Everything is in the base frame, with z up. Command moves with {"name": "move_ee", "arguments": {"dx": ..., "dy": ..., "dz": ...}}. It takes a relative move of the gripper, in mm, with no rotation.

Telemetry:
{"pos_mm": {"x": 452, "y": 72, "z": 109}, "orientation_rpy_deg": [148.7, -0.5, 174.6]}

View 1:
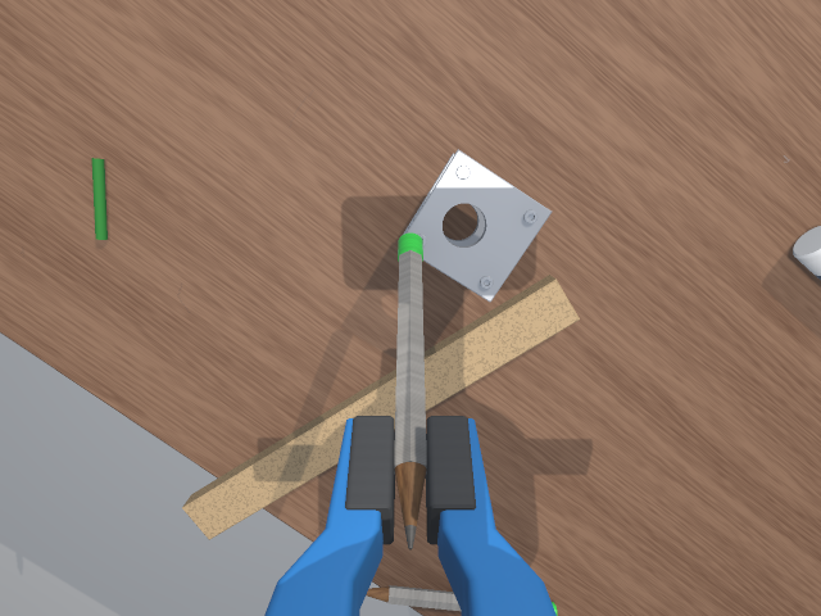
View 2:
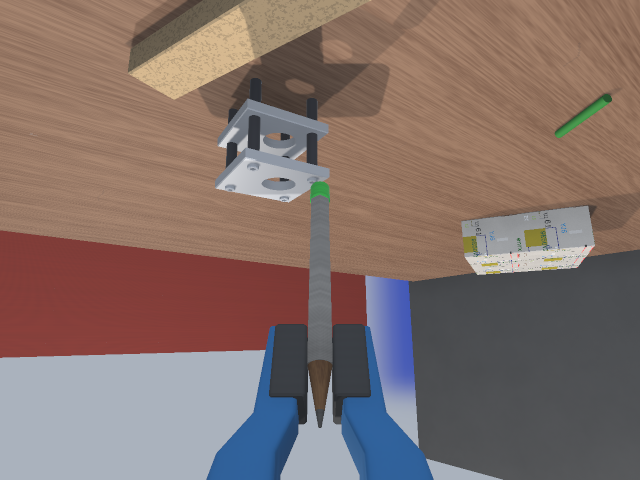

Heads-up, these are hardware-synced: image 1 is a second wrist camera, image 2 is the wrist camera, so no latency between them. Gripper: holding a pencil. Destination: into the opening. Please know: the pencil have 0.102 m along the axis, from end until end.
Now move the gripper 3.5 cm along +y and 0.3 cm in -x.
{"name": "move_ee", "arguments": {"dx": -3, "dy": 35, "dz": 0}}
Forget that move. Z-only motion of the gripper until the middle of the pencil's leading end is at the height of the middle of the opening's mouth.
{"name": "move_ee", "arguments": {"dx": 0, "dy": 0, "dz": -4}}
